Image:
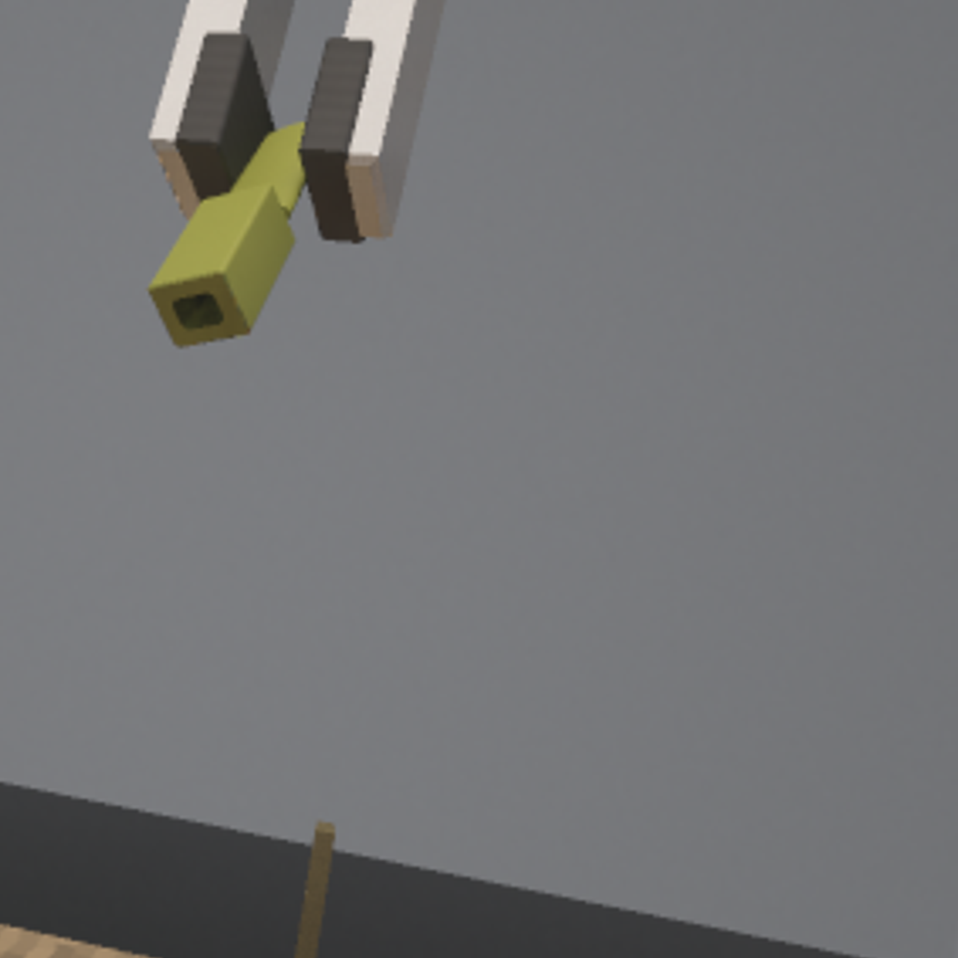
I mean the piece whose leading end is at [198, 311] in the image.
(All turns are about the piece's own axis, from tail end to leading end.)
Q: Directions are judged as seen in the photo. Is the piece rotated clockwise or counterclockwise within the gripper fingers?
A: Counterclockwise
